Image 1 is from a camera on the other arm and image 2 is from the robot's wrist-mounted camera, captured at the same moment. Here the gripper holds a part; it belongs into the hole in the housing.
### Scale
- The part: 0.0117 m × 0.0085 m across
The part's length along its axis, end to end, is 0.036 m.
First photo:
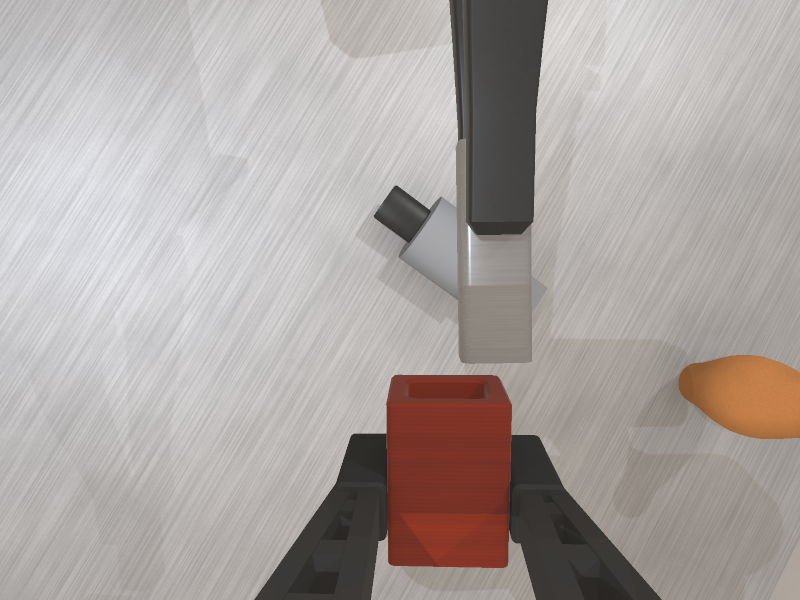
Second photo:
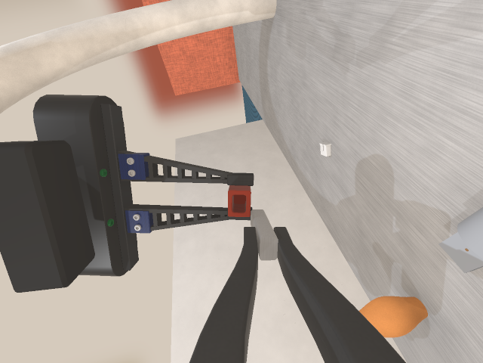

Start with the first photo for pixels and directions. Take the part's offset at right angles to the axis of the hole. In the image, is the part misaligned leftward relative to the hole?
No
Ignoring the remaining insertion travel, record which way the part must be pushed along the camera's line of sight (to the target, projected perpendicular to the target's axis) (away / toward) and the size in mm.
Toward, 12.4 mm
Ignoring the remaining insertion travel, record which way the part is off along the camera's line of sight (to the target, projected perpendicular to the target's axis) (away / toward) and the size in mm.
Away, 12.4 mm
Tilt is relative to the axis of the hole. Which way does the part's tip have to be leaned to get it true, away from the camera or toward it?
Away
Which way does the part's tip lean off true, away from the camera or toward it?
Toward
